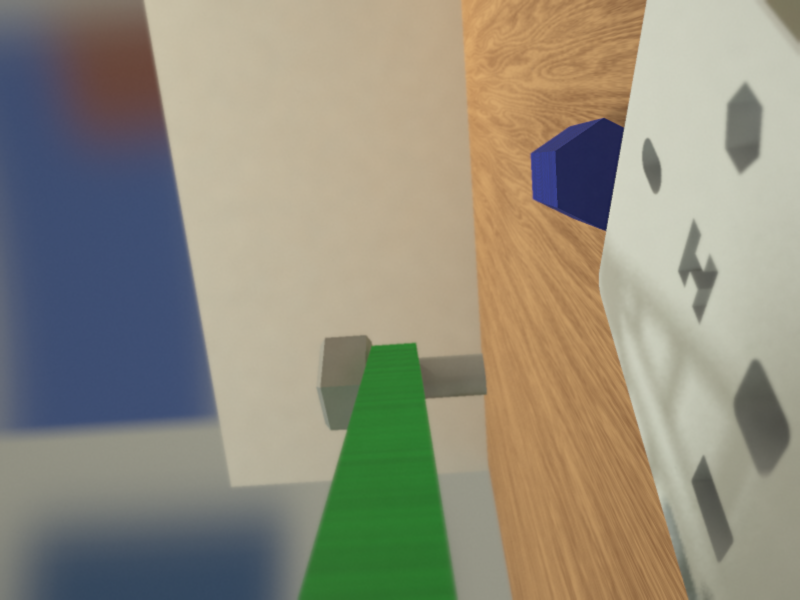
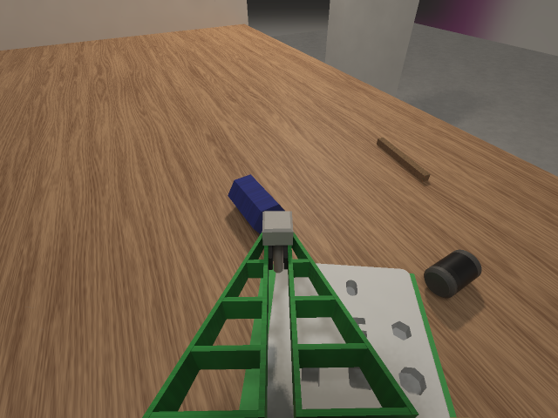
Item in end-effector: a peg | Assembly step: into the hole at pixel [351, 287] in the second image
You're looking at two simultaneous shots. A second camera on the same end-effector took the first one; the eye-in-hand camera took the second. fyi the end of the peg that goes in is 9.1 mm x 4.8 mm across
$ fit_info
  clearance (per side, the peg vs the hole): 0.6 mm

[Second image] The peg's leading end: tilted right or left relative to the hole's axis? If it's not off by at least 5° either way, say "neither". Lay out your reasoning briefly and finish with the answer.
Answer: Leading end at (278, 265)
30 mm back along its center line: (277, 221)
If it were straight, that would be at (277, 221)
The difference has a component of 0.5 px right
At about 2.33 px/mm, that's 0.5 / 2.33 = 0.2 mm
Its tail end leans asin(0.2 / 30) = 0° that way
Final answer: neither
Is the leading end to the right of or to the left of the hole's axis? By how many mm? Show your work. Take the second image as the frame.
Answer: Leading end at (278, 265), hole at (351, 287)
Gap along the axis ≈ 26.6 mm
Pushed straight in, it lands at (279, 295)
Its miss has a component of 71.4 px left
Scale that way ≈ 1.82 px/mm
Offset = 71.4 / 1.82 = 39.2 mm
Final answer: Left, 39.2 mm
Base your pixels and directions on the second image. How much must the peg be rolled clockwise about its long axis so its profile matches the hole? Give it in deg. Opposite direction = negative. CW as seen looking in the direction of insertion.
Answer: 6
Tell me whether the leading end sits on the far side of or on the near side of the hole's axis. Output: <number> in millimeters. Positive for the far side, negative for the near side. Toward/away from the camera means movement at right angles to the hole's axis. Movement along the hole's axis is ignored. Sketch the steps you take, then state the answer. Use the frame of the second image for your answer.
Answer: The second image: leading end at (278, 265), hole at (351, 287)
The first image: leading end at (484, 373), hole at (651, 165)
Let g be the gap along the axis, d the offset away from the second image's camera, and s the offset to the right in the second image
s ≈ -39.2 mm
In the second image it looks -0.5 mm out along the axis: 0.58 g + 0.8 d + 0.16 s = -0.5
In the first image it looks 31.0 mm out along the axis: 0.95 g + 0.21 d - 0.21 s = 31.0
Solving: g = 26.6 mm, d = -12.1 mm
Final answer: -12.1
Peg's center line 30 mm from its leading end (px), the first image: (328, 383)
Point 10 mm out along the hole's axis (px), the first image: (586, 171)
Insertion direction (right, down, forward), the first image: [1.00, -0.08, -0.05]
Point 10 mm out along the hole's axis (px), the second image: (354, 277)
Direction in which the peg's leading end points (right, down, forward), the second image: [0.01, 0.74, 0.67]
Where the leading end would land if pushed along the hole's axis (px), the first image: (625, 363)
